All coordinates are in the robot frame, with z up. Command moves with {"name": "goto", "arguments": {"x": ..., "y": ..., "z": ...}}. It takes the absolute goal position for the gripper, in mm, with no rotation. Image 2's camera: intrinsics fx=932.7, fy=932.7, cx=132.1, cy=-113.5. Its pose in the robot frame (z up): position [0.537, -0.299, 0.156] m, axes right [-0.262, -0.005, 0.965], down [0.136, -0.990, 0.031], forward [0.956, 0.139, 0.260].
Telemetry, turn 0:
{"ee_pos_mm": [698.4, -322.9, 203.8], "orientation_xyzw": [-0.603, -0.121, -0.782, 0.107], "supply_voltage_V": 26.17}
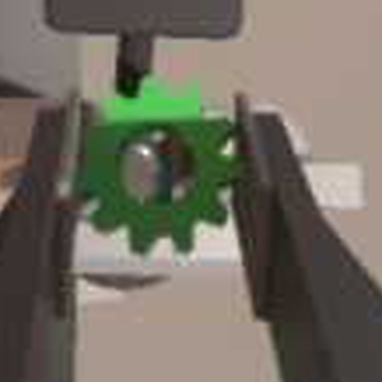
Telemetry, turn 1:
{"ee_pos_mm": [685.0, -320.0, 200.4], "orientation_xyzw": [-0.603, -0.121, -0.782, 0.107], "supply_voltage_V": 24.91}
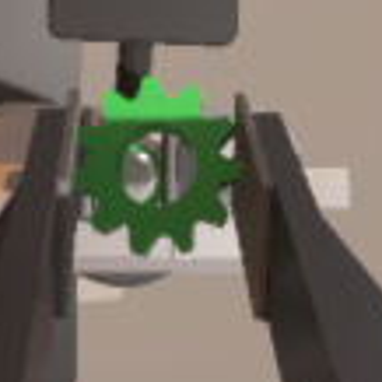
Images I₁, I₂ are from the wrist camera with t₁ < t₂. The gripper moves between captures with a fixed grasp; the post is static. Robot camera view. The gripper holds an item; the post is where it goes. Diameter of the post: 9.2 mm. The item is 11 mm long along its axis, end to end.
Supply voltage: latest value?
24.91 V
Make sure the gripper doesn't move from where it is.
{"name": "goto", "arguments": {"x": 685.0, "y": -320.0, "z": 200.4}}
